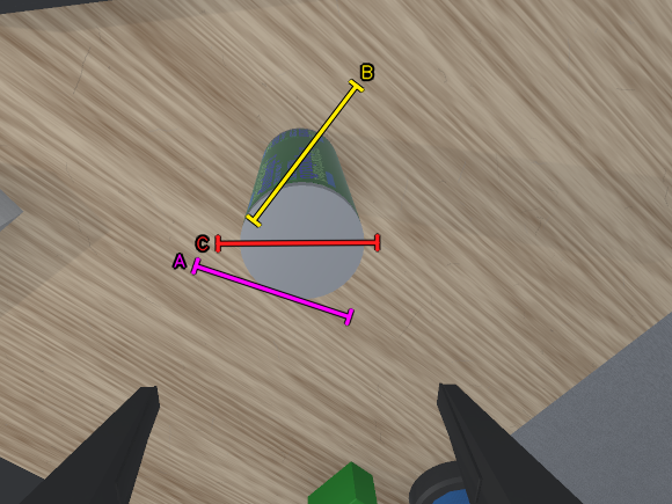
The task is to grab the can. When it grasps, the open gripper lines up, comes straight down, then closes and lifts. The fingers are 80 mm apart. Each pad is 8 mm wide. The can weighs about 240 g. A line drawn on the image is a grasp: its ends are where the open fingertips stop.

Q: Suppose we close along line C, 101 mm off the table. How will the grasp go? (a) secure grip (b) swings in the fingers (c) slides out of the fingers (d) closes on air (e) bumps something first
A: a
